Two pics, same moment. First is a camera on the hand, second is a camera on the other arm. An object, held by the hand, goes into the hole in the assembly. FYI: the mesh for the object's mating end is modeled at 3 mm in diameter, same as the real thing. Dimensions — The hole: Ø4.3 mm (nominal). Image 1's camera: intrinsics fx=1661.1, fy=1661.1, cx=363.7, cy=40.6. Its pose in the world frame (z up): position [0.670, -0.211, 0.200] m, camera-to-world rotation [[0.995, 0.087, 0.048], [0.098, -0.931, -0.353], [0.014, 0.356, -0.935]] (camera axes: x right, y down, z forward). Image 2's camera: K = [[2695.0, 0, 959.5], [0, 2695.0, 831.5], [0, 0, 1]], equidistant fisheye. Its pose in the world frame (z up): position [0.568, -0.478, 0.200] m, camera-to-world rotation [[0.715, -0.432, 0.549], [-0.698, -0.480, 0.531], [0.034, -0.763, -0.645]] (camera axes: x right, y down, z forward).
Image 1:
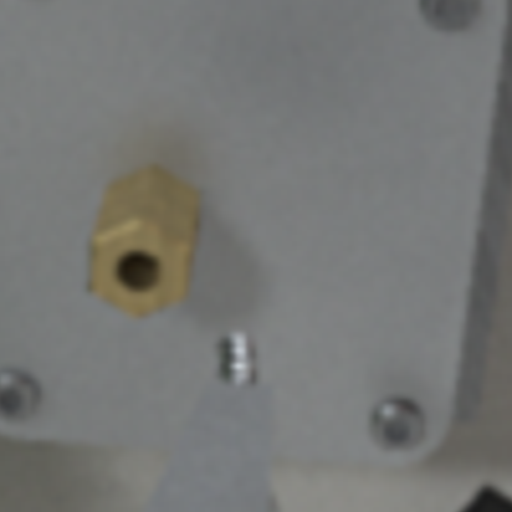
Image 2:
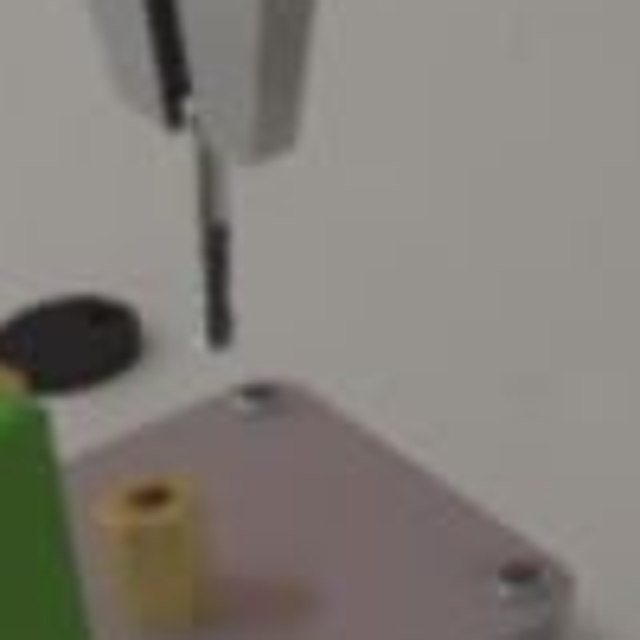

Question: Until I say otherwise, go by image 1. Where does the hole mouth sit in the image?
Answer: x=138, y=271

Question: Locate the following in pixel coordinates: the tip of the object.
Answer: x=235, y=347

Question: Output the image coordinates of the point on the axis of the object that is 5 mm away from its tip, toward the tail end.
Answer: x=237, y=380

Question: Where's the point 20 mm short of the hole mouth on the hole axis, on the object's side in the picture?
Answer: x=110, y=394

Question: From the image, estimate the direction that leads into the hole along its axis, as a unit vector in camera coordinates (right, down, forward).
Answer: [-0.01, -0.36, 0.93]

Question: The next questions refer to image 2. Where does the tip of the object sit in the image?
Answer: x=217, y=346

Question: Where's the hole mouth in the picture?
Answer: x=149, y=497

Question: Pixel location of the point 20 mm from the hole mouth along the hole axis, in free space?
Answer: x=119, y=307

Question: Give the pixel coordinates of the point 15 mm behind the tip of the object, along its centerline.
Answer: x=212, y=195

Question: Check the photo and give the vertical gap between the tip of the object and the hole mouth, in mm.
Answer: 12.1 mm

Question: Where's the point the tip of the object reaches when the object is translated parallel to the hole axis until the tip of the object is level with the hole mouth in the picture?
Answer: x=232, y=458

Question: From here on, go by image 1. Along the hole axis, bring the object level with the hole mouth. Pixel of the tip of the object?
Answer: x=242, y=276

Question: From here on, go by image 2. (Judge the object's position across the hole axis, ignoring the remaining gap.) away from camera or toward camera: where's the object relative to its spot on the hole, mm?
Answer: away from camera, 4.5 mm

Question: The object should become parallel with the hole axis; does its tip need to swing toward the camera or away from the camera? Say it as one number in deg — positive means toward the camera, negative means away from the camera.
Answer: -2

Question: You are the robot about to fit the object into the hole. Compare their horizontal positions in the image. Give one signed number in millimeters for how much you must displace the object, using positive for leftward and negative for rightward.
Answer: +8.3 mm
